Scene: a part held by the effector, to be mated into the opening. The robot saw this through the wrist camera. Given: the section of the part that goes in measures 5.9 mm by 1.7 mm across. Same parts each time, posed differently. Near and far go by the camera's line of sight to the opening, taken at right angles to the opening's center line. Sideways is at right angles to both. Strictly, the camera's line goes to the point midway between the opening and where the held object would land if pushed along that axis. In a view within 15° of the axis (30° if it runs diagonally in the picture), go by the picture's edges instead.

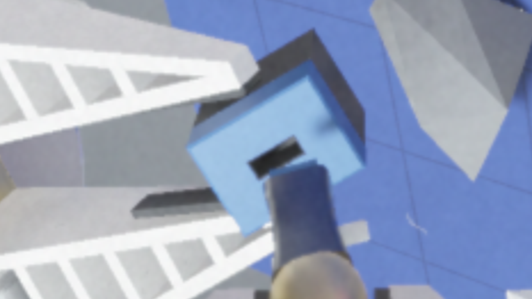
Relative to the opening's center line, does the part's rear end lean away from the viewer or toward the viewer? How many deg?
4° toward
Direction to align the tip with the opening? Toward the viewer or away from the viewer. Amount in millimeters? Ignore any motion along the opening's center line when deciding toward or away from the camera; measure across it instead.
2.1 mm away
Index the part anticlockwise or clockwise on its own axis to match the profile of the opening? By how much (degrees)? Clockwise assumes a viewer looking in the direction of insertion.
17° anticlockwise
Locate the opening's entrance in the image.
(276, 158)

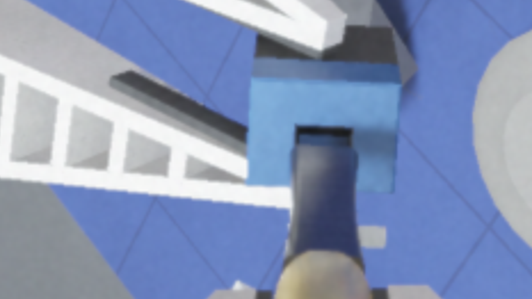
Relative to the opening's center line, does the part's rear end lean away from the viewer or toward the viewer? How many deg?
0°
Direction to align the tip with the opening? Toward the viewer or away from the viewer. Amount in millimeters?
0.0 mm
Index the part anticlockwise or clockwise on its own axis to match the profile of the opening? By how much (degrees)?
0°
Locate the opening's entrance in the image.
(323, 137)

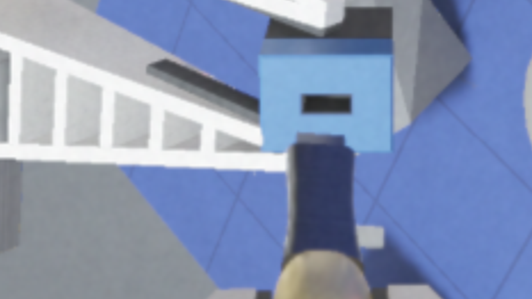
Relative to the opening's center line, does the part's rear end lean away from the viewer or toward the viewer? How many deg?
0°
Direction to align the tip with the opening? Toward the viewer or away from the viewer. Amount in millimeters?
4.2 mm away
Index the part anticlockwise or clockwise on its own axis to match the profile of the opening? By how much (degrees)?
5° anticlockwise
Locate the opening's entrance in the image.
(326, 104)

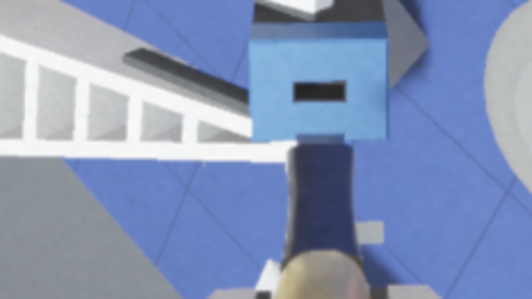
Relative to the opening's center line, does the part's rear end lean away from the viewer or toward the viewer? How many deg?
0°
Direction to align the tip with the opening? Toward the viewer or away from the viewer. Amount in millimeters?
0.0 mm
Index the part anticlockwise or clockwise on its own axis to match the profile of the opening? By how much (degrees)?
0°
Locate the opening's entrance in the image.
(319, 91)

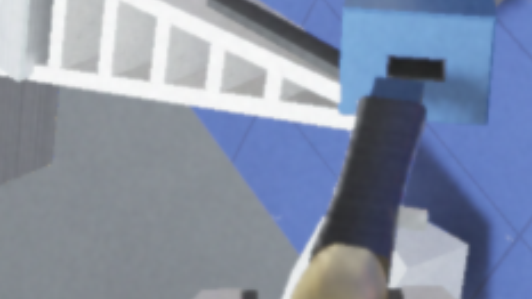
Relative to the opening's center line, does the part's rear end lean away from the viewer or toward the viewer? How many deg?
6° away
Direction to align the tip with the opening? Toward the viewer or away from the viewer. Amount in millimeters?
0.9 mm toward
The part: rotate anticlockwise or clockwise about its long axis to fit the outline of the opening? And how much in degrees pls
1° anticlockwise
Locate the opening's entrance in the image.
(416, 68)

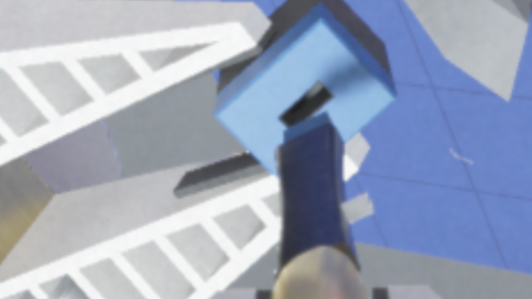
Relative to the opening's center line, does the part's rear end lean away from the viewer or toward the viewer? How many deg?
4° away
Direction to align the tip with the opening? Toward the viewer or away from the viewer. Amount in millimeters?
0.1 mm away
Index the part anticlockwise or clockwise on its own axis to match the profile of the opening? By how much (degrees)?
17° anticlockwise
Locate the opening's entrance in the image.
(305, 107)

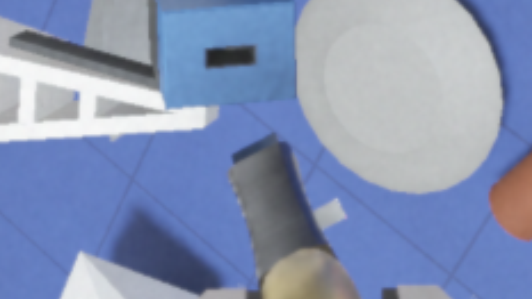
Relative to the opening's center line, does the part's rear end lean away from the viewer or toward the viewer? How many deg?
2° toward
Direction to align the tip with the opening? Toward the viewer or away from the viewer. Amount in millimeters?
2.4 mm toward
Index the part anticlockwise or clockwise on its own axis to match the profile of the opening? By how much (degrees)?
25° clockwise
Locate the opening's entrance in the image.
(231, 56)

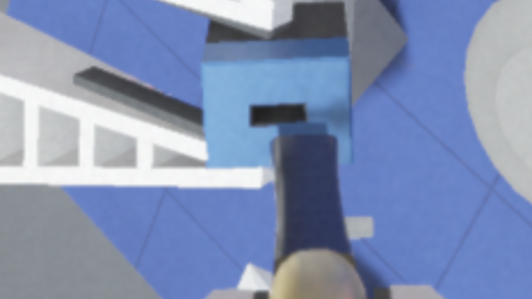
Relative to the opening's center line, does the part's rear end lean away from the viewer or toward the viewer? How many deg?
1° away
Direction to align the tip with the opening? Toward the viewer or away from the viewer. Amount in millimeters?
0.2 mm away
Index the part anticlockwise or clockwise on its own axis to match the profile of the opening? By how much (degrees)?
1° anticlockwise
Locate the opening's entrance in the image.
(278, 115)
